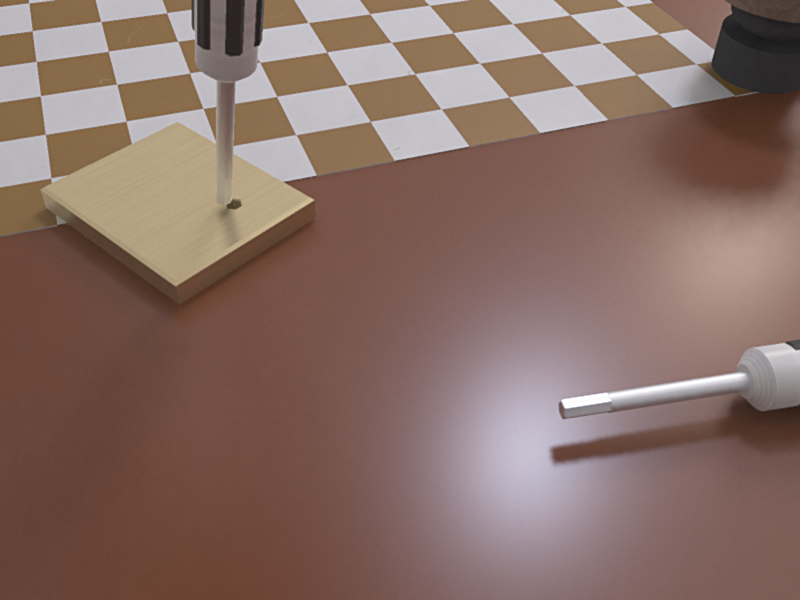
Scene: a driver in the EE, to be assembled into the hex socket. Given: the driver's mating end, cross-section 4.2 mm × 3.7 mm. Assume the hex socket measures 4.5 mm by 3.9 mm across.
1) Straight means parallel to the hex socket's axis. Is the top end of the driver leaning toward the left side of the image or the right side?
Right side

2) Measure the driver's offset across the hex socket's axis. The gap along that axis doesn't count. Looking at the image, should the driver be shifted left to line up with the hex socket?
No

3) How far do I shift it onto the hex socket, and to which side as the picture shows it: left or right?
2.5 mm to the right

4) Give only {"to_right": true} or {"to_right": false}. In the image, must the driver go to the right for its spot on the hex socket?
{"to_right": true}

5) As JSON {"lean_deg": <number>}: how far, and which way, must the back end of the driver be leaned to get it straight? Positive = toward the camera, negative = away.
{"lean_deg": -10}

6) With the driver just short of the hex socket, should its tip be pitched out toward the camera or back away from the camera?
Out toward the camera

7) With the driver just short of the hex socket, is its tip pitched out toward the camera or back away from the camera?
Back away from the camera
